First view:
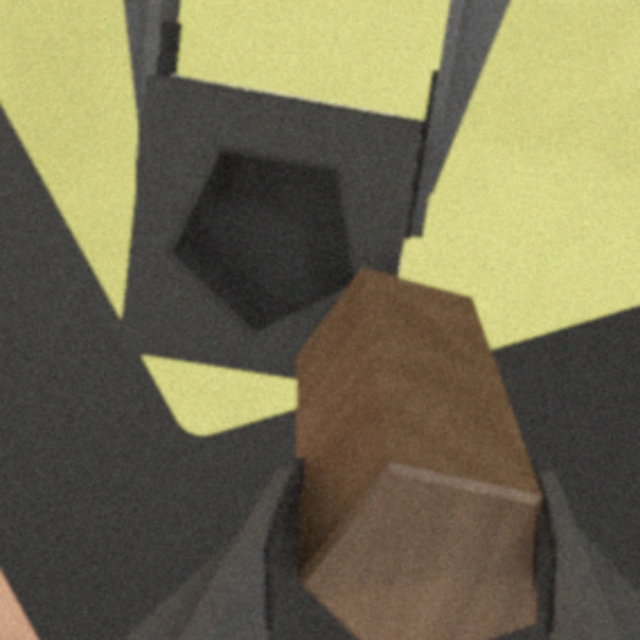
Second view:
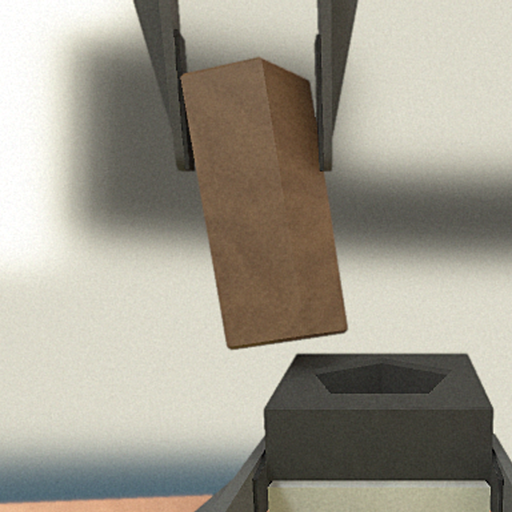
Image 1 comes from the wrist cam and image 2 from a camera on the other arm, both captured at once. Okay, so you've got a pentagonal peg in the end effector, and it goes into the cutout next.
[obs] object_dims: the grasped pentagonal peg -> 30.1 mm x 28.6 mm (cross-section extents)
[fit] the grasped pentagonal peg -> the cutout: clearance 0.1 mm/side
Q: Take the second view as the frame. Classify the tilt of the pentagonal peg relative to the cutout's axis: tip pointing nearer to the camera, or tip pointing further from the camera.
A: nearer
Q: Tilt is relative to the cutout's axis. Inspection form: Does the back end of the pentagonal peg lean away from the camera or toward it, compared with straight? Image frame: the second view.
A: The back end leans 12° away from the camera.
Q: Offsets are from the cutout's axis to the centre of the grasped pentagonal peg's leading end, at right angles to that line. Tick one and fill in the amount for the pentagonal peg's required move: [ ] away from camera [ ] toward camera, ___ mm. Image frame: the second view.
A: Toward camera, 15.8 mm
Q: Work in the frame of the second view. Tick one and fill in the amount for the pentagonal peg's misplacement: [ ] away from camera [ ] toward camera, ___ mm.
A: Away from camera, 15.8 mm
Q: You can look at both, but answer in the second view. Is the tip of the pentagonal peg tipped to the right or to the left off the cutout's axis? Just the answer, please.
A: right
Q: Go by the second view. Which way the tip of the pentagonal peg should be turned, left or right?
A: It should be turned to the left.
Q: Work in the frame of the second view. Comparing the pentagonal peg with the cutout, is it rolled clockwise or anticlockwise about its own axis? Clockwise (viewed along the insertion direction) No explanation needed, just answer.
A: clockwise
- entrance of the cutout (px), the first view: [267, 240]
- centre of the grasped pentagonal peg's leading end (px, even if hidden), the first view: [393, 349]
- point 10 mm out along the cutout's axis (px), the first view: [257, 248]
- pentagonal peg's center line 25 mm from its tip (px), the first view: [406, 423]
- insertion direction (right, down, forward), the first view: [-0.04, -0.24, 0.97]
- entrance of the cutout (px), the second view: [380, 376]
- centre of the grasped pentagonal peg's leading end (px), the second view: [284, 342]
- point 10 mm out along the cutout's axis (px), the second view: [380, 332]
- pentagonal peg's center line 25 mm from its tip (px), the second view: [267, 238]
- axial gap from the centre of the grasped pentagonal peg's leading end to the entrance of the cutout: 4.7 mm
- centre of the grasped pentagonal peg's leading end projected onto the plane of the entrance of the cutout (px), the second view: [285, 361]
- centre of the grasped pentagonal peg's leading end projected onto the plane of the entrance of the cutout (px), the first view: [395, 343]
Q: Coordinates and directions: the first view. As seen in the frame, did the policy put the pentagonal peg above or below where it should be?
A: Below
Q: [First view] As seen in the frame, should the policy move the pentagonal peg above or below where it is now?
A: Above
